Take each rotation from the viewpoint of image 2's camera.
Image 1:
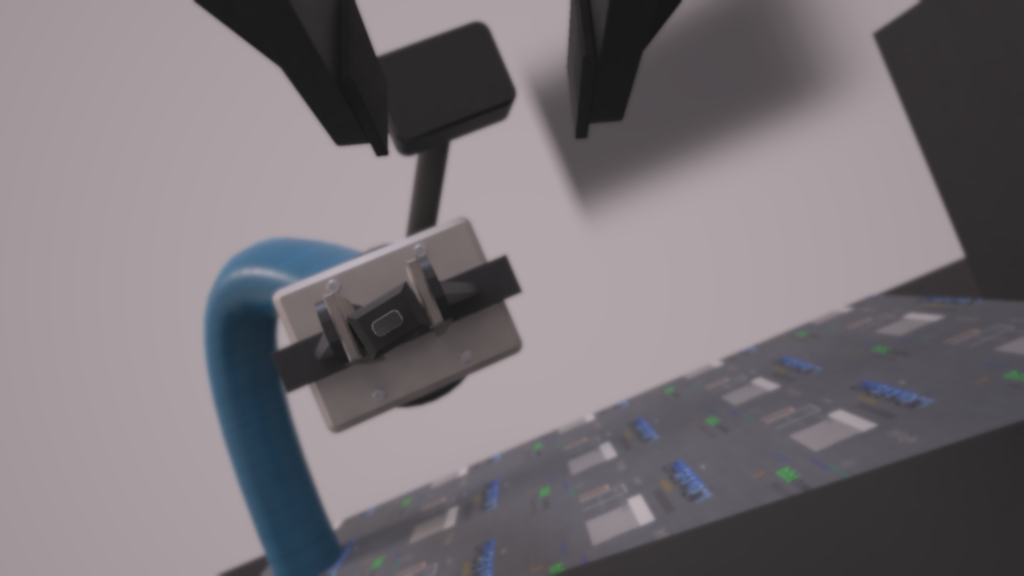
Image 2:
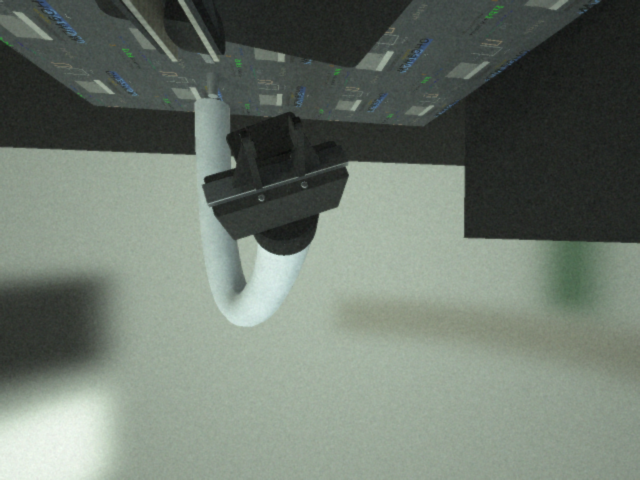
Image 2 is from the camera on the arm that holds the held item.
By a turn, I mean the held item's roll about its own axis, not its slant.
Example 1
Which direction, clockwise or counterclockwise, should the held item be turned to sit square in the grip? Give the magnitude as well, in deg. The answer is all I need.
Counterclockwise, 9°
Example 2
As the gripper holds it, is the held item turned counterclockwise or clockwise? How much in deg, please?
Clockwise, 9°
